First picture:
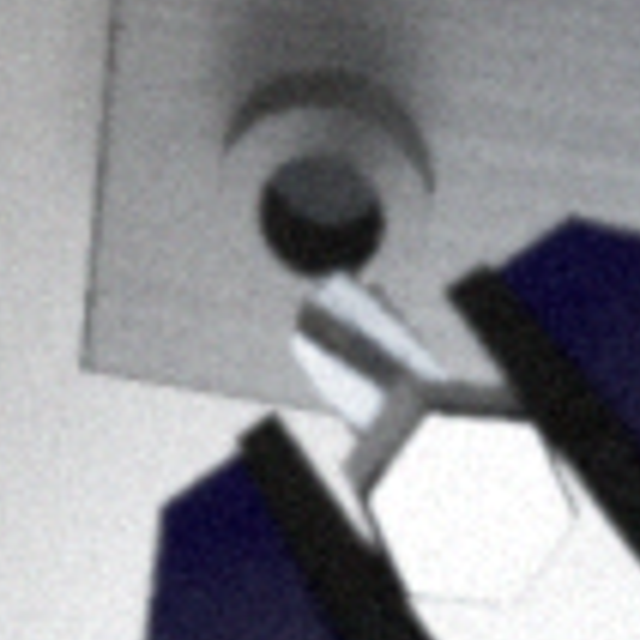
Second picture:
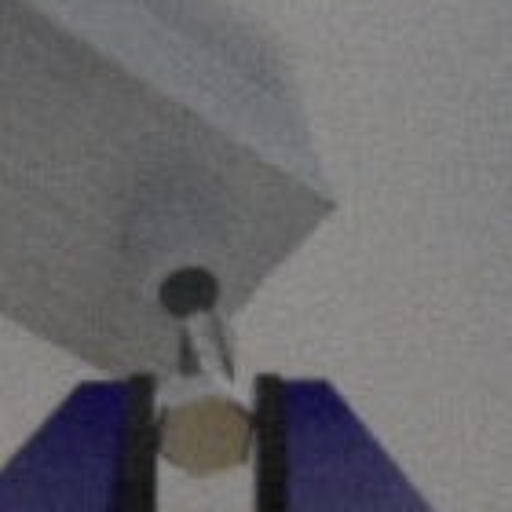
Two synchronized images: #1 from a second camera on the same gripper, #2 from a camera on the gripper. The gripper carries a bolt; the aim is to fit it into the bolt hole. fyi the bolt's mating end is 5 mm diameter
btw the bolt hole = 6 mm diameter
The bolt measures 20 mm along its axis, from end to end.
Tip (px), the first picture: (346, 327)
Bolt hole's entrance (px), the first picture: (321, 218)
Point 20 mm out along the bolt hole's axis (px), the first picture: (307, 330)
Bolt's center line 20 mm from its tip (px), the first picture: (470, 508)
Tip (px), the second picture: (208, 334)
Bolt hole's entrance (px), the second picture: (189, 292)
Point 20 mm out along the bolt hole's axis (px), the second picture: (223, 424)
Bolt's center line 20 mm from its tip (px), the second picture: (204, 435)
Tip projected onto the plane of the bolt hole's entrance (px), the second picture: (191, 269)
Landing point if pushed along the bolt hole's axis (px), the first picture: (351, 269)

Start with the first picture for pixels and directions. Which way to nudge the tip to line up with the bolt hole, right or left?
Left

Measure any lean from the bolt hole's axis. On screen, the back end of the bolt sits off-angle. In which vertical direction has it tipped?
Down

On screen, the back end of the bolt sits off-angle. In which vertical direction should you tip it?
Up

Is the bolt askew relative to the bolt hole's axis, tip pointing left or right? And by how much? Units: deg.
Left, 15 degrees

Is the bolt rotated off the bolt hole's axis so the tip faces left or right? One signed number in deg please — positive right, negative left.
-15

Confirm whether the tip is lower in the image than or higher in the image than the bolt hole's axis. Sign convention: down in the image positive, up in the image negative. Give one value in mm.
2.3

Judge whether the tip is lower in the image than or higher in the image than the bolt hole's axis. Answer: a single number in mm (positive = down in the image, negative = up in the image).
2.3

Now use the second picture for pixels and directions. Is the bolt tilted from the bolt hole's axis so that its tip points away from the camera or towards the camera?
Away

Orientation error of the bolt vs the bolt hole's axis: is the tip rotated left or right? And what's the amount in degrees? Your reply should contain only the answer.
Right, 7 degrees

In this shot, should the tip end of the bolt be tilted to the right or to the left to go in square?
It should be tilted to the left.
